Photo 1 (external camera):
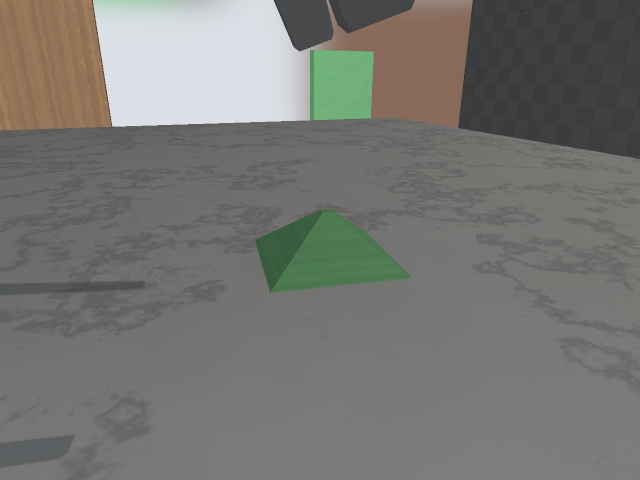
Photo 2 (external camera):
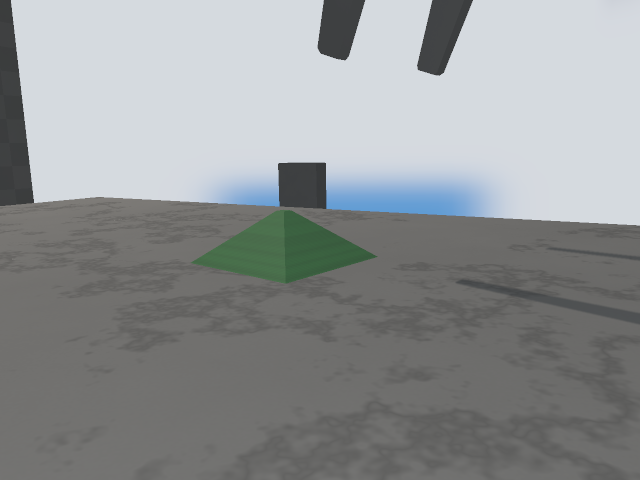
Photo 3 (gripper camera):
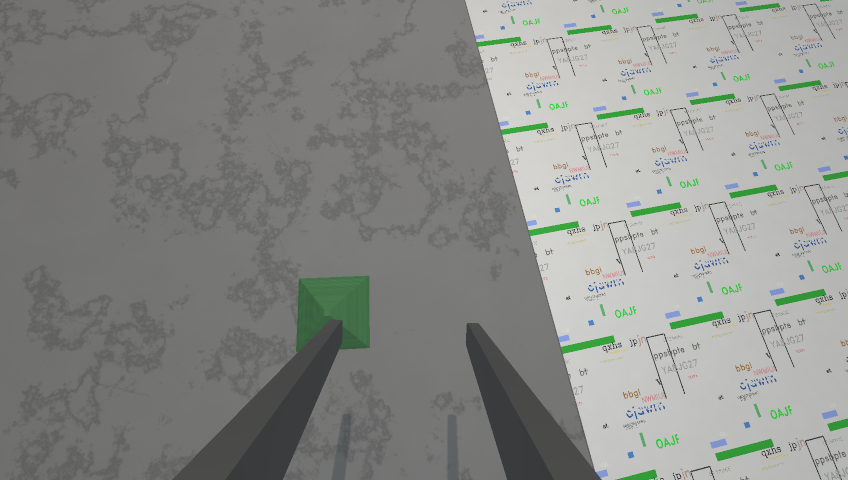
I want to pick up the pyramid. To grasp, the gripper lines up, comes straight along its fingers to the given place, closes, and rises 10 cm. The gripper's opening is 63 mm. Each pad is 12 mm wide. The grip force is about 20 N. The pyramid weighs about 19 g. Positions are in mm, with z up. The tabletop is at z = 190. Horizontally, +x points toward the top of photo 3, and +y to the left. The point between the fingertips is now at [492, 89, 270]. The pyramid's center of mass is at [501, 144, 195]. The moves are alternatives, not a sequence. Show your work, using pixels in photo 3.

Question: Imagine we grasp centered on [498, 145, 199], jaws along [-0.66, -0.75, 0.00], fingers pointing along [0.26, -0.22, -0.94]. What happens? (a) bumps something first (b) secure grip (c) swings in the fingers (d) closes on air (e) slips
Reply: Open fingertips: [298, 288] and [360, 346]
Their height above the table: 9 mm
Way in: clear.
The fingers overlap it by 11 mm from their tips.
They meet a corner or a slope.
That's too steep for friction to hold.
Answer: e

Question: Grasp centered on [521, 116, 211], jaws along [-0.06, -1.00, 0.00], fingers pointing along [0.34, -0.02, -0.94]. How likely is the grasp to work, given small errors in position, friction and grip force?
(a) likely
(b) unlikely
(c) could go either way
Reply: Open fingertips: [324, 281] and [413, 286]
Their height above the table: 21 mm
Way in: clear.
Between the pads: nothing. They close 8 mm to the side of it.
Answer: b
